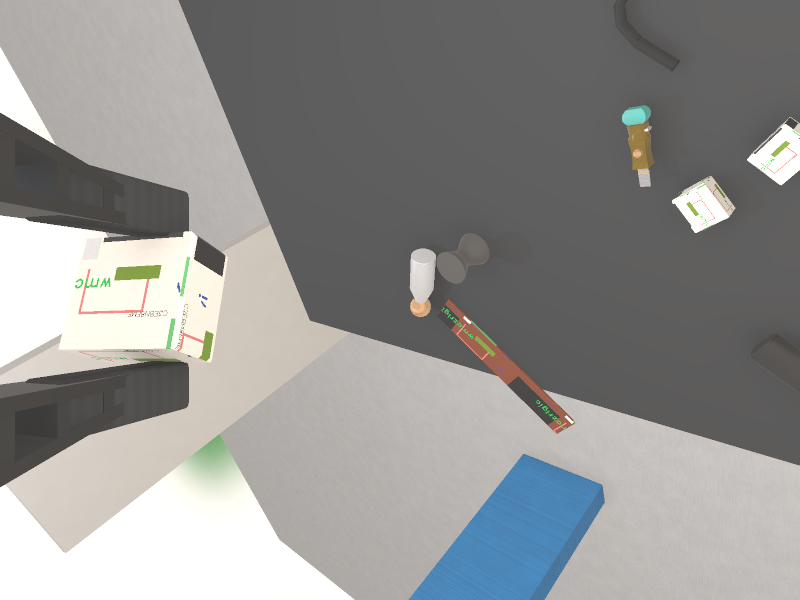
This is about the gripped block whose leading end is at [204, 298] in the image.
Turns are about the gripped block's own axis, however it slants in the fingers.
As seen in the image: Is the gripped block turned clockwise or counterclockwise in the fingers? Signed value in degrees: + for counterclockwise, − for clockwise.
-17.7

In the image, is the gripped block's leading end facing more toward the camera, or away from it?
toward
